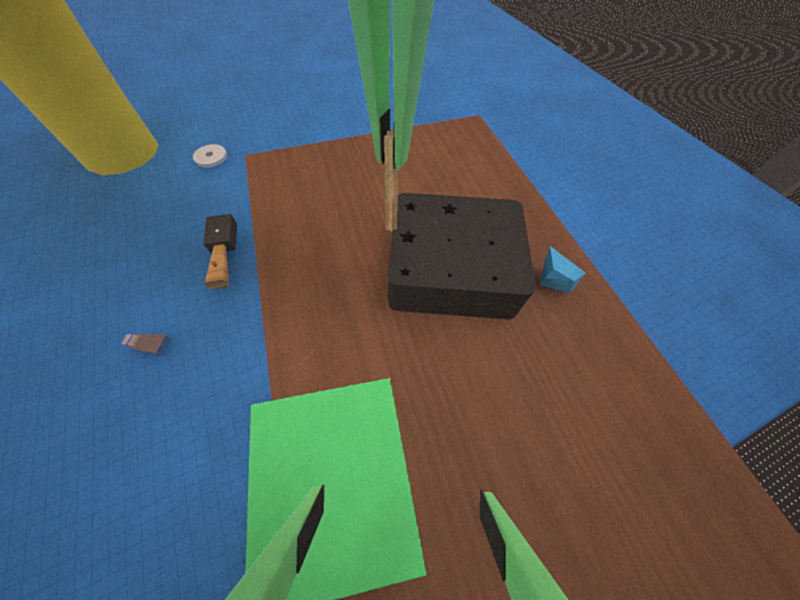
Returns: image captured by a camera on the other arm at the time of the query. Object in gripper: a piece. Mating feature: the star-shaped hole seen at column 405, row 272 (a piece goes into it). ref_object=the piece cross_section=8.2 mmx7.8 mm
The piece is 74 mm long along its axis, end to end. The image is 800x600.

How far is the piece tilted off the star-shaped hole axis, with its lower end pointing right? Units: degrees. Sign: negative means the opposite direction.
-0.7
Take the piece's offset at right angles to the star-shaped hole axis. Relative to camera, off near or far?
Far
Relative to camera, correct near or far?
Near
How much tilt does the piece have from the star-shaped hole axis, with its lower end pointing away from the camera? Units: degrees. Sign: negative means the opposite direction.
0.6
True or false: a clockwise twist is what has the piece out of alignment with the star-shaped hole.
True
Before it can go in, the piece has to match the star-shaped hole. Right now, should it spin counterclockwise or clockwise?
counterclockwise
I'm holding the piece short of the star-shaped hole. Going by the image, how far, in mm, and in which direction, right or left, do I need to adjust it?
11 mm, right
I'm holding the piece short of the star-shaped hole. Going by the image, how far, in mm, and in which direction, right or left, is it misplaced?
11 mm, left
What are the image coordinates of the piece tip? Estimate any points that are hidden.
(391, 228)
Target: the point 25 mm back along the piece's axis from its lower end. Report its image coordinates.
(391, 202)
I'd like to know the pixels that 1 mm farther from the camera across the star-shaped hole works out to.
1.1
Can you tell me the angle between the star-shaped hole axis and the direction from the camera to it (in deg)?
35.2
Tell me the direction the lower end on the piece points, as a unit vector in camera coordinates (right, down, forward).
[-0.03, 0.48, 0.88]
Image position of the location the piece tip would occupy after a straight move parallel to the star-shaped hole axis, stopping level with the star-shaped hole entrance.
(391, 238)
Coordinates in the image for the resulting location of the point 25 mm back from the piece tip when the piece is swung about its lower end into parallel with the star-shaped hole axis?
(390, 202)
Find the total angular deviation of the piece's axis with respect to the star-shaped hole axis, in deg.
0.9
